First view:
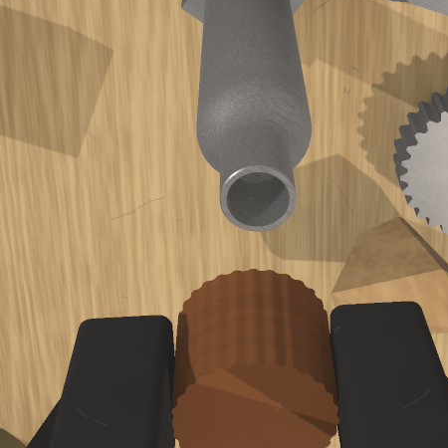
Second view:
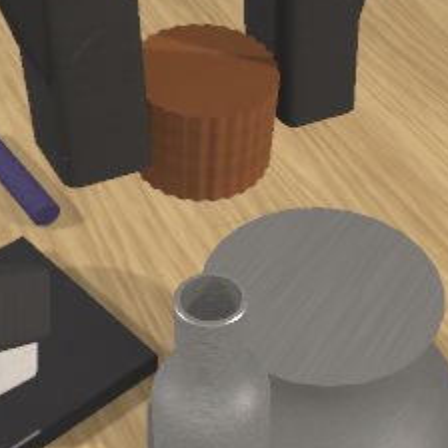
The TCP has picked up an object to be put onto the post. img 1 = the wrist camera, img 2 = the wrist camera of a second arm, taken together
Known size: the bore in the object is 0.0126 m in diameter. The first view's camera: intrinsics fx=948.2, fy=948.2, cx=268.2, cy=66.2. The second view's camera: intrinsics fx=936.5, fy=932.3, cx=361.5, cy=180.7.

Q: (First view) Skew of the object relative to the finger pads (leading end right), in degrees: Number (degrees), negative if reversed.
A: +1

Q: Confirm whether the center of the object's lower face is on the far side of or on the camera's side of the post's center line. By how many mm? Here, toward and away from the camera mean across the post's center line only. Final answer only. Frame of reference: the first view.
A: 0.1 mm to the far side

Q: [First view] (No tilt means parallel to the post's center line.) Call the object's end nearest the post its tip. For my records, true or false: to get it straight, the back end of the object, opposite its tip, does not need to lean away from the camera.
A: True
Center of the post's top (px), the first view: (258, 199)
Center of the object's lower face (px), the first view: (252, 325)
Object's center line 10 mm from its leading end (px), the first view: (254, 390)
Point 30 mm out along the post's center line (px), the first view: (265, 329)
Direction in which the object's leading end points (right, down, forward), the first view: [-0.03, -0.50, 0.86]
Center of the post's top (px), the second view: (211, 297)
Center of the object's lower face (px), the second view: (201, 151)
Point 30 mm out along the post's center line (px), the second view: (210, 143)
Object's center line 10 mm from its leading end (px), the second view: (203, 95)
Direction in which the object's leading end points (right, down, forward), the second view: [-0.15, 0.70, 0.70]
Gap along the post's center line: 29.2 mm
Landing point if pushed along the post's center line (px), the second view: (202, 301)
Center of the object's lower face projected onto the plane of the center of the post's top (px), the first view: (248, 200)
